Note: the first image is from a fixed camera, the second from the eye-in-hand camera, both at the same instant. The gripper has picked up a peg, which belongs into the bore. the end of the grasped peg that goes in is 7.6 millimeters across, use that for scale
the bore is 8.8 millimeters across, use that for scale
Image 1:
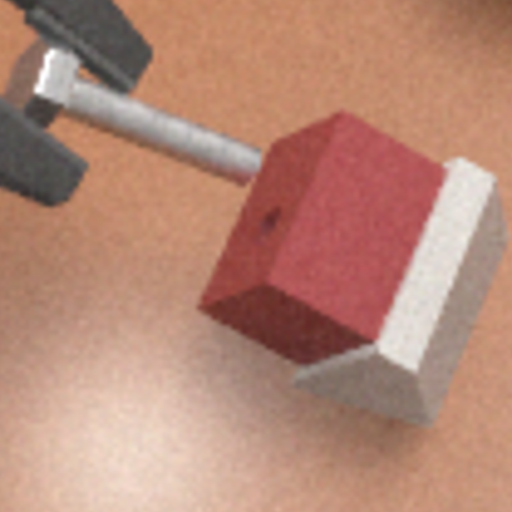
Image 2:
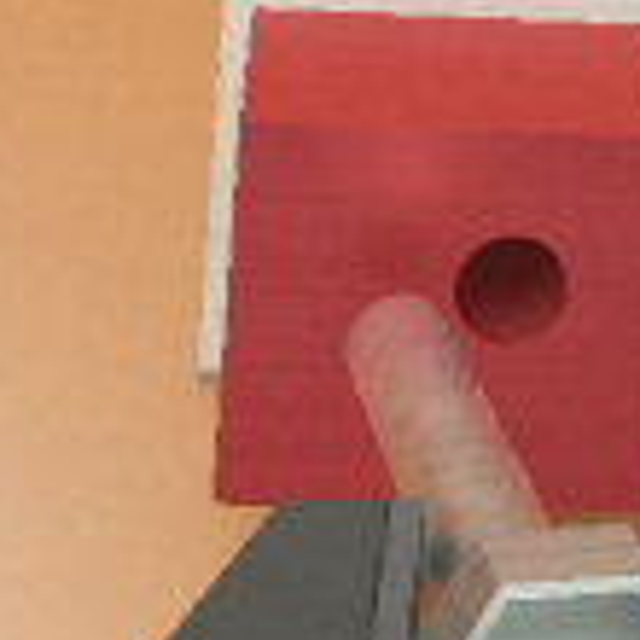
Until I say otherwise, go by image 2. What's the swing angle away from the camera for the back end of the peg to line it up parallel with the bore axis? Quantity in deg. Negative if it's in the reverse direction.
3.8
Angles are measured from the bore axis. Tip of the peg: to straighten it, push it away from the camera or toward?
Toward
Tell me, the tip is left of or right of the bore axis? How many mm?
8.8 mm left
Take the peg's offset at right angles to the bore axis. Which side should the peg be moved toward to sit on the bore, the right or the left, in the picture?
right
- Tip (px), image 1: (250, 166)
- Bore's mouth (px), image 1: (266, 227)
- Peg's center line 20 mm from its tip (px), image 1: (155, 129)
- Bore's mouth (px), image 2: (510, 290)
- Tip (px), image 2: (398, 346)
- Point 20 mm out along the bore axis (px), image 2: (532, 436)
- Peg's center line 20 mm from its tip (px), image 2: (458, 479)
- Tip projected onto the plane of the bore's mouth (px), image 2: (395, 296)
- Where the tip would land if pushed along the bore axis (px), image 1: (283, 185)
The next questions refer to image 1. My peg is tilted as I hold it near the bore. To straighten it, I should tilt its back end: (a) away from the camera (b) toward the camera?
a
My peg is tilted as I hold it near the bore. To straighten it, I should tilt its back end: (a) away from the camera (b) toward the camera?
a
